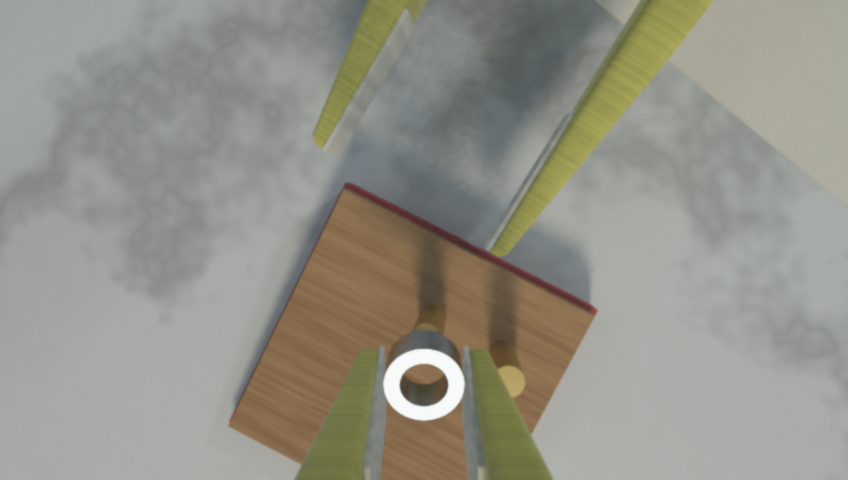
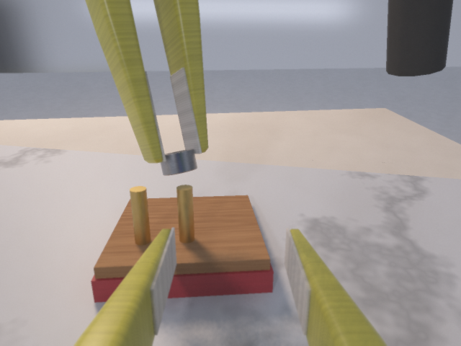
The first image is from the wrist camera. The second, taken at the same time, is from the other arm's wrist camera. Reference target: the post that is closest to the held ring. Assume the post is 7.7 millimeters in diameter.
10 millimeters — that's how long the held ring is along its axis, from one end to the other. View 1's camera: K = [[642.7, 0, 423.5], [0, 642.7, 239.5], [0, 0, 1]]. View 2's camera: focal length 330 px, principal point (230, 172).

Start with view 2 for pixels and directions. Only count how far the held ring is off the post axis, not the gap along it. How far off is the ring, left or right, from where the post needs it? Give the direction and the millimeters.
1 mm left

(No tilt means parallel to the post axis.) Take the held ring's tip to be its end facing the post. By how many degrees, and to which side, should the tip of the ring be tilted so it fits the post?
9.1° to the left

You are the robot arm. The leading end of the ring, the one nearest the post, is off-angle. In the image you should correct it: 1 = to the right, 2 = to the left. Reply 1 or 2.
2

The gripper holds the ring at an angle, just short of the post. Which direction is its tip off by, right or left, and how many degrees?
Right, 9.1 degrees

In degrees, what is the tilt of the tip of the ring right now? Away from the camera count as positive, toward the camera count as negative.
-11.9°

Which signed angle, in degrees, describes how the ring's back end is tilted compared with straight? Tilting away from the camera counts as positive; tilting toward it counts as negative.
+11.9°

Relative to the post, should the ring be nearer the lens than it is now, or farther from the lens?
Nearer

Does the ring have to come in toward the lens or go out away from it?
in

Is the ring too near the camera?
No
